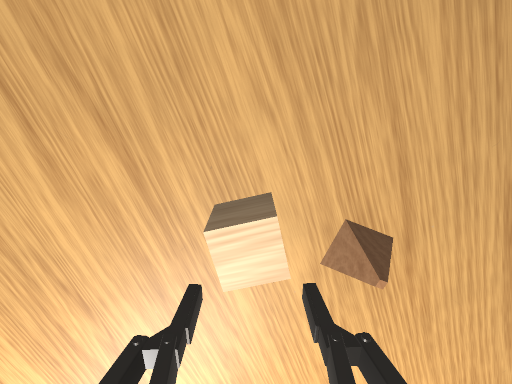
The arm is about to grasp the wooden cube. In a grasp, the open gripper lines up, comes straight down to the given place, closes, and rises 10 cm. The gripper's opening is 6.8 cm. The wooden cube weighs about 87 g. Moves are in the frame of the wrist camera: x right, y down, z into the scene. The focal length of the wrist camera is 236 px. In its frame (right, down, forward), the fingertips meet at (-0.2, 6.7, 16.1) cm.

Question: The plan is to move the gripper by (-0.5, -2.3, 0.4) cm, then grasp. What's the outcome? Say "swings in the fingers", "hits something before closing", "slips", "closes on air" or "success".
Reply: closes on air
